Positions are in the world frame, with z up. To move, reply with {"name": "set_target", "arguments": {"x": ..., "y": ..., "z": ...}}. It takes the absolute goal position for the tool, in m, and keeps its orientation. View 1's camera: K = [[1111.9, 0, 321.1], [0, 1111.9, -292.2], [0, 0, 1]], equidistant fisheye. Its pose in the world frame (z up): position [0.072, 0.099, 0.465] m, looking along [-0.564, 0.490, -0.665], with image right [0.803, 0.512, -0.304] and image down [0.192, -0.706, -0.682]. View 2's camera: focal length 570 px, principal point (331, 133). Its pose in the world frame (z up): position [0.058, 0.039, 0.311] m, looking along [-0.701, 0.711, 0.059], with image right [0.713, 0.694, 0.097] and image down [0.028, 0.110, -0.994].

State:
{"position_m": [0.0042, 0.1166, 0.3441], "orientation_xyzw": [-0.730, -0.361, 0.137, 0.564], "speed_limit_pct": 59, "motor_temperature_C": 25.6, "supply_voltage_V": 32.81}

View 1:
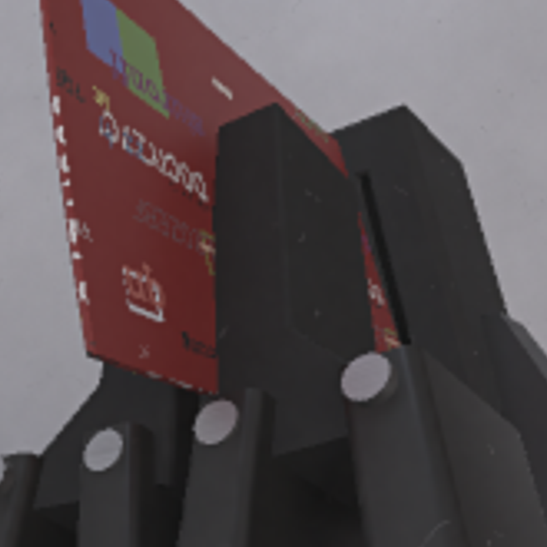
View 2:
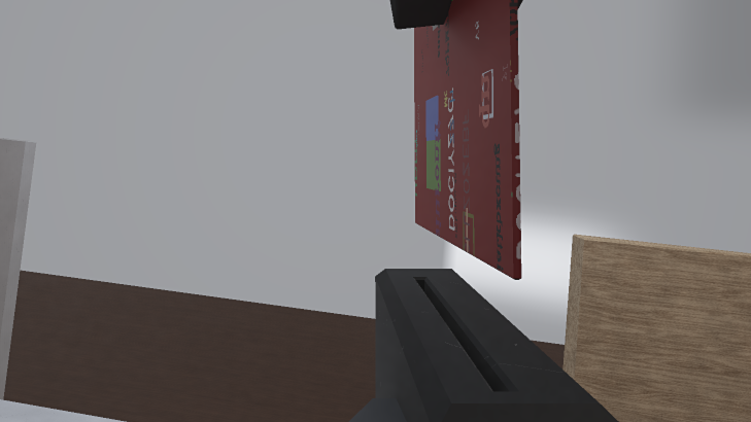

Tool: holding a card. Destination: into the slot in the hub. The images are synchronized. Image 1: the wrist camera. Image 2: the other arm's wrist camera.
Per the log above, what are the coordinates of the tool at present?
[0.0042, 0.1166, 0.3441]
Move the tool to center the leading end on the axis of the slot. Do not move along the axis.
{"name": "set_target", "arguments": {"x": 0.0052, "y": 0.1138, "z": 0.3439}}
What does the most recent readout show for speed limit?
59%
